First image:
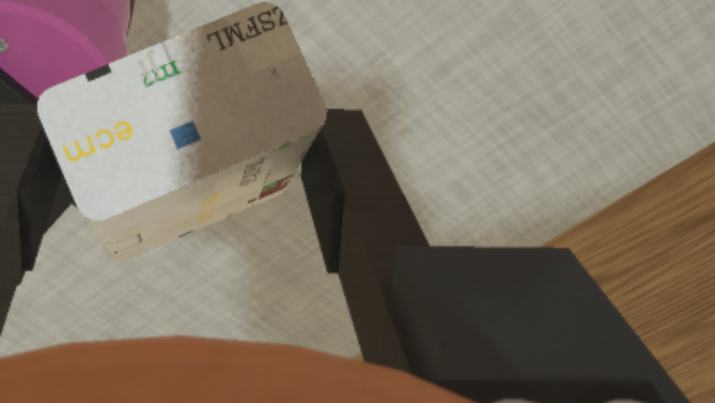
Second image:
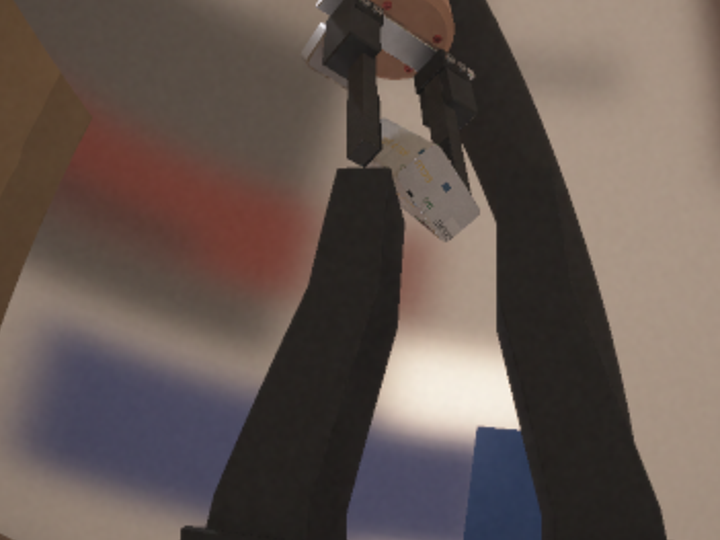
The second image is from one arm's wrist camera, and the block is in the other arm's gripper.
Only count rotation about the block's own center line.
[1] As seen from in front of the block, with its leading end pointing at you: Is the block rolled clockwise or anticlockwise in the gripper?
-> clockwise
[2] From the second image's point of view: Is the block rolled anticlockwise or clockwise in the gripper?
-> clockwise
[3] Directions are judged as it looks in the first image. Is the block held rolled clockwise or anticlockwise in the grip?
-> anticlockwise
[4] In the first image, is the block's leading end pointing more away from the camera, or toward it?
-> away
